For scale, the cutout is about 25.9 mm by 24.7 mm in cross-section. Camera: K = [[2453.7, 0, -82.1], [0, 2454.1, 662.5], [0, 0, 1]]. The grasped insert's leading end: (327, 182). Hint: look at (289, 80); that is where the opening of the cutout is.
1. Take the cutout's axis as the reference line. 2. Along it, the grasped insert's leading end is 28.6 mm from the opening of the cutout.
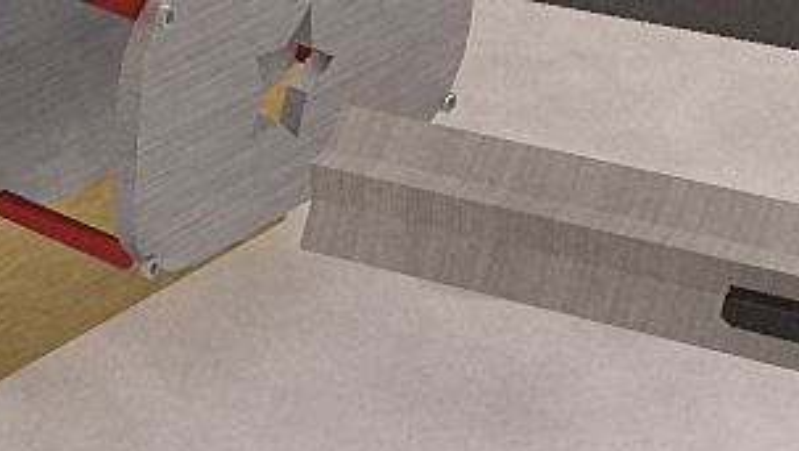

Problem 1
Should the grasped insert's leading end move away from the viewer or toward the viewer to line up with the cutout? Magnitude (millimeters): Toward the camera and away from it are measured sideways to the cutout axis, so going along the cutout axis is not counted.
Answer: 24 mm away
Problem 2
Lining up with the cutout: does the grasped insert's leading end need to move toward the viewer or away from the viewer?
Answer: away
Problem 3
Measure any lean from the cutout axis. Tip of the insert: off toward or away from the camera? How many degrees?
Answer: Toward, 13°
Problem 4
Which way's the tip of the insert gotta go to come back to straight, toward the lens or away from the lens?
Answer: Away
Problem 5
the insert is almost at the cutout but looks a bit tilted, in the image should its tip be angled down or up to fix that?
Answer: its tip should be angled up.
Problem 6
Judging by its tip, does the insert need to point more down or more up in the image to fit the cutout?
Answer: up
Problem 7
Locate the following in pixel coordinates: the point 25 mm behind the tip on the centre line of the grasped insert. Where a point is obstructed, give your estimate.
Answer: (470, 215)
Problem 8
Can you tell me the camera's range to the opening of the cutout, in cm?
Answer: 46.1 cm
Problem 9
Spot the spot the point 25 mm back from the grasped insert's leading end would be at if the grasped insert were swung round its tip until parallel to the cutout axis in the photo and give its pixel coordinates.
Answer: (452, 230)
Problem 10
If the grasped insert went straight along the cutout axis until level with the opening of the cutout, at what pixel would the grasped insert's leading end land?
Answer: (193, 130)
